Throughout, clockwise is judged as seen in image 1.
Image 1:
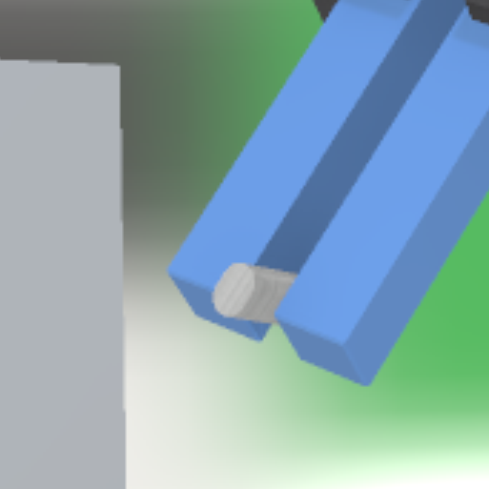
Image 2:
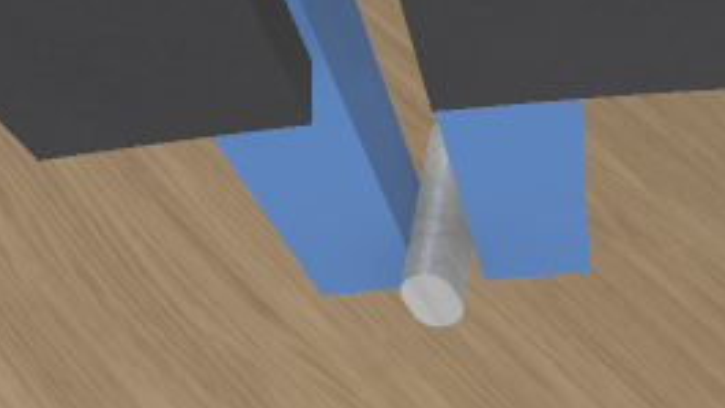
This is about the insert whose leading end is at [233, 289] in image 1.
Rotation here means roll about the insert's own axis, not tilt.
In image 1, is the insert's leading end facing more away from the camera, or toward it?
Toward
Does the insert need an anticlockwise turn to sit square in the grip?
Yes
